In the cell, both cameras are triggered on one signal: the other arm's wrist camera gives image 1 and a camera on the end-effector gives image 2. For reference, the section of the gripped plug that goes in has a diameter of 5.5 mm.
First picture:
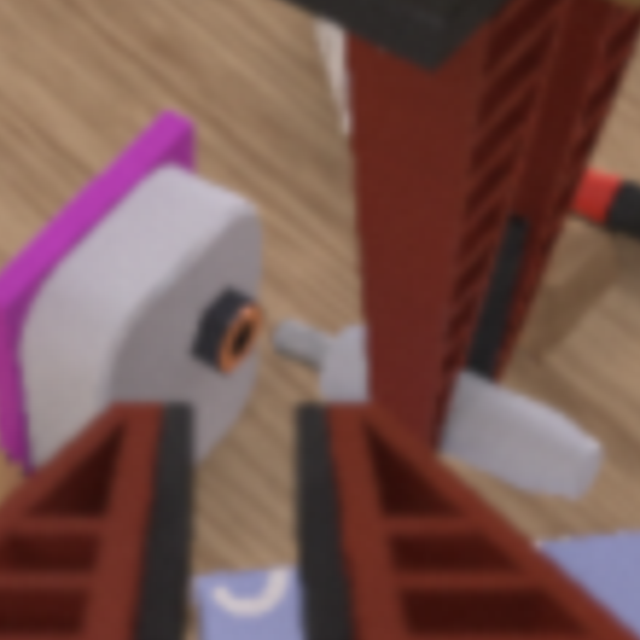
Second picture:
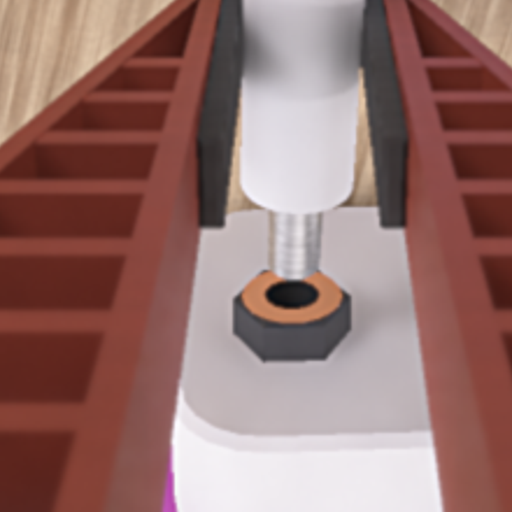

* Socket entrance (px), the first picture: [241, 338]
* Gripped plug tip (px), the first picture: [278, 333]
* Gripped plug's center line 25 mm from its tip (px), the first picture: [426, 399]
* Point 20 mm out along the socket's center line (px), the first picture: [357, 398]
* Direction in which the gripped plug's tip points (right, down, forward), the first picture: [-0.81, -0.40, 0.43]
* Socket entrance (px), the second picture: [292, 294]
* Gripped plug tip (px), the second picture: [293, 269]
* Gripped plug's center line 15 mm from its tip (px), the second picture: [298, 147]
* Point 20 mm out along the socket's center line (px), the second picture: [291, 130]
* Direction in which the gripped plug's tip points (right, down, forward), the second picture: [-0.03, 0.88, 0.47]
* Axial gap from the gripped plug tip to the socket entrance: 6 mm
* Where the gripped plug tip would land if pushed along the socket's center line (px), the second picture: [293, 320]
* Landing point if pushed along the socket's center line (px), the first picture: [242, 315]

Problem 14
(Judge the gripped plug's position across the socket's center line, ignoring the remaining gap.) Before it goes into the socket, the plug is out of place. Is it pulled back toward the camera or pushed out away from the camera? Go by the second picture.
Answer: Pulled back

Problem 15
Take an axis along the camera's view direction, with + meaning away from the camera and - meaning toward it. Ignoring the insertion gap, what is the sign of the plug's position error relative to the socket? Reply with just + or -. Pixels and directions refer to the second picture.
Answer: -

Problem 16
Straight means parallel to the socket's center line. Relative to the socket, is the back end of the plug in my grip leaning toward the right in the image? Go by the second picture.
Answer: Yes

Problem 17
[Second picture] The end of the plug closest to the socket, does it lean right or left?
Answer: It leans left.

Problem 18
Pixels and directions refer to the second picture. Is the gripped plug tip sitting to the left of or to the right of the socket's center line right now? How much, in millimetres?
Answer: 0 mm

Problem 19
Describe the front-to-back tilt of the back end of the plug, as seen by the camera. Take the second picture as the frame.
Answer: Leaning toward the camera

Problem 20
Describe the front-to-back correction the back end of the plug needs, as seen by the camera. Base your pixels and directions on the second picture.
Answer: Leaning away from the camera

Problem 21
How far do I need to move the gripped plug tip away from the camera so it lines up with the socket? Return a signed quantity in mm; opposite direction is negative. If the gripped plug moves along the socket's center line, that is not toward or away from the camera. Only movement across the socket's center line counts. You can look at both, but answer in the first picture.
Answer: 4
